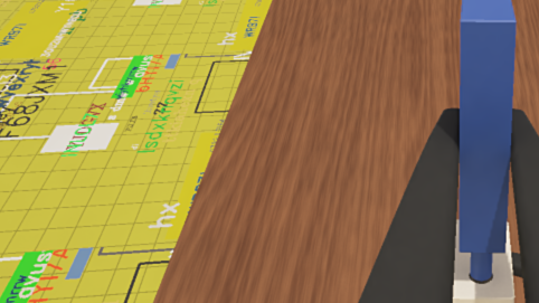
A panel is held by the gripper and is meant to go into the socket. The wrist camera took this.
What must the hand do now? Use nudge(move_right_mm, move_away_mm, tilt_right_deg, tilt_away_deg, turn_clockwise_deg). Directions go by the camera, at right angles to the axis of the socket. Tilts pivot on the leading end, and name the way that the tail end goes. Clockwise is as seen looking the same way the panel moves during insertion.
nudge(0.0, 0.0, 0, 0, 0)

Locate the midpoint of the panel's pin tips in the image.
(480, 254)

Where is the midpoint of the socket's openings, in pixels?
(480, 254)

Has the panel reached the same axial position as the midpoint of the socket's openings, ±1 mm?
Yes

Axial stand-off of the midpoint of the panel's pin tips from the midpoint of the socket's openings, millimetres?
0 mm

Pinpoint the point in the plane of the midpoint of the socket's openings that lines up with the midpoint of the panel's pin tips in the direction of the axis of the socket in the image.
(480, 254)

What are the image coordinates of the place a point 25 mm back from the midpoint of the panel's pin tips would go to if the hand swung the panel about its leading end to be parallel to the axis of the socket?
(482, 180)
